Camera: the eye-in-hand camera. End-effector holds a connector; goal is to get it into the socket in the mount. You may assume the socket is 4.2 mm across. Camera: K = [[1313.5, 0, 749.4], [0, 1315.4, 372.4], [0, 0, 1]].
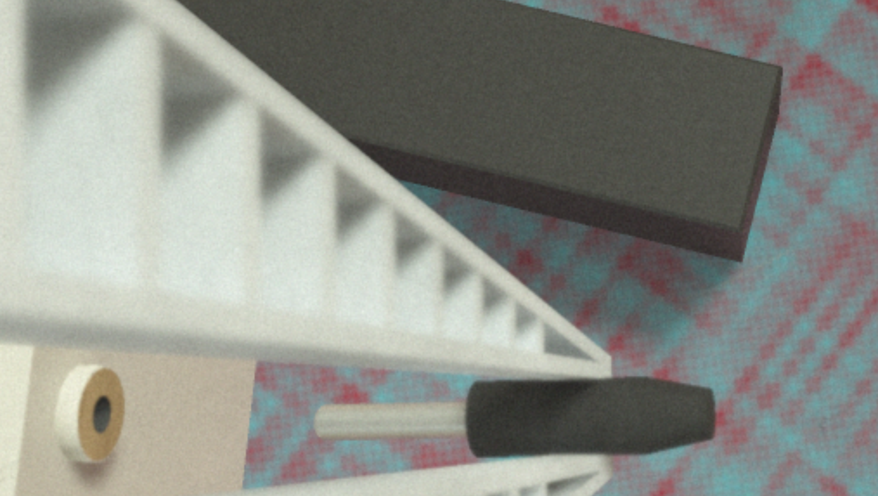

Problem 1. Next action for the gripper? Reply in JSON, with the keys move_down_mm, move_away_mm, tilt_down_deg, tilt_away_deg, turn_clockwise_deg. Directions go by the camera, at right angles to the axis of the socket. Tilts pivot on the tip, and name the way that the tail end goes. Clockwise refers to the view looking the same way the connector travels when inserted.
{"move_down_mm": 0.9, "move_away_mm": 0.4, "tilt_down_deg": 5, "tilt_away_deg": 8, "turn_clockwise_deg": 0}
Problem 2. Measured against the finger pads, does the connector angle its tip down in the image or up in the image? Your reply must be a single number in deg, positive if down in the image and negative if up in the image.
0
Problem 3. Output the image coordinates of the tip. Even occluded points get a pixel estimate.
(320, 422)
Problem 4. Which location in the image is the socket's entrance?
(101, 414)
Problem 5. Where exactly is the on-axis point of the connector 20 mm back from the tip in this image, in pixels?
(496, 418)
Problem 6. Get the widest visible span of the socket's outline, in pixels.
39
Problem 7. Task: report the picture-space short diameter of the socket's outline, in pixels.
19
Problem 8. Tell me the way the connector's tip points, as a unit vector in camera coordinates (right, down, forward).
[-0.99, 0.03, 0.13]
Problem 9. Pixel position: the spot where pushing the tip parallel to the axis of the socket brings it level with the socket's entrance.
(101, 406)
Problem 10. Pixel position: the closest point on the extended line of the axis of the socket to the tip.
(320, 430)
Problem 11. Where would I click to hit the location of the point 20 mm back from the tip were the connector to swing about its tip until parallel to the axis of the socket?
(502, 436)
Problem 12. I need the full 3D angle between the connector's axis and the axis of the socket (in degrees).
10
